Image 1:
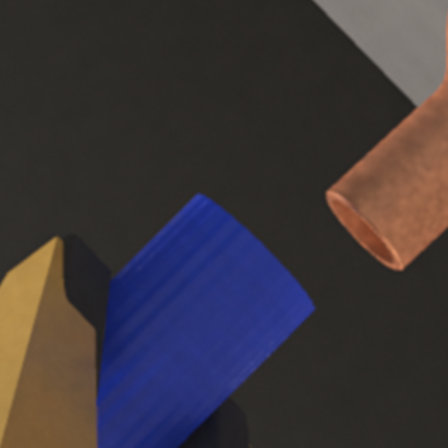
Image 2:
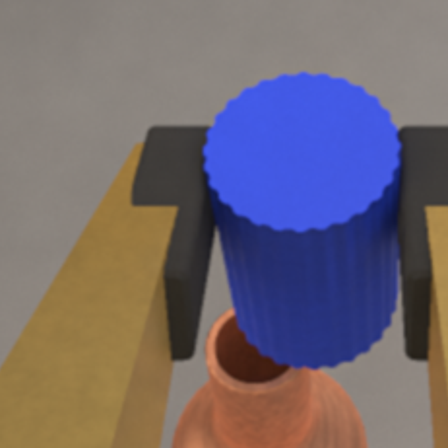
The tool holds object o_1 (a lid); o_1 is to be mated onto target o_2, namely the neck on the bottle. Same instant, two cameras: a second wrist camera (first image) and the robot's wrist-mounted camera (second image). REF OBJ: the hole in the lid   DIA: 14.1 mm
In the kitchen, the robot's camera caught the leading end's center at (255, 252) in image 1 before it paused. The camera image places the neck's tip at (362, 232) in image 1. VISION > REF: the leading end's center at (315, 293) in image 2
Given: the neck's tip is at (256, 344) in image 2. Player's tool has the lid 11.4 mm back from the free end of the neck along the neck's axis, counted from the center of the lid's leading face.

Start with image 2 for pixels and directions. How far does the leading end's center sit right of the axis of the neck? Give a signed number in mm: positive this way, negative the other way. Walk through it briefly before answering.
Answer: Leading end at (315, 293), neck at (256, 344)
Gap along the axis ≈ 11.4 mm
Pushed straight on, it lands at (317, 342)
Its miss has a component of 60.5 px right
Scale that way ≈ 8.13 px/mm
Offset = 60.5 / 8.13 = 7.4 mm
Answer: 7.4

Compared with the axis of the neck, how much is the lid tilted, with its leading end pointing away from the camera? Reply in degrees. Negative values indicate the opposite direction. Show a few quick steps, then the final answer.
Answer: Leading end at (315, 293)
20 mm back along its center line: (306, 195)
If it were straight, that would be at (311, 190)
The difference has a component of 5.3 px closer to the camera
At about 7.86 px/mm, that's 5.3 / 7.86 = 0.7 mm
Its back end leans asin(0.7 / 20) = 2° that way, so its leading end points farther from the camera
Answer: 2
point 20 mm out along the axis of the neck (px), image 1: (240, 345)
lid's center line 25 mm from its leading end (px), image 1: (103, 403)
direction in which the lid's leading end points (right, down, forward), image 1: [0.71, -0.71, 0.04]
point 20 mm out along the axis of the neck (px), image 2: (246, 253)
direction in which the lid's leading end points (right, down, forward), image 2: [0.02, 0.64, 0.77]
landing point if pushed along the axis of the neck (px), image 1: (326, 186)

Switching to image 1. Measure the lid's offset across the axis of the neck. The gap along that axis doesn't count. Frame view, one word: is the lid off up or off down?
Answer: up

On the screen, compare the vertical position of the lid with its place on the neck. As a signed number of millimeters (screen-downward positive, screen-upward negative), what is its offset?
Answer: -6.9 mm
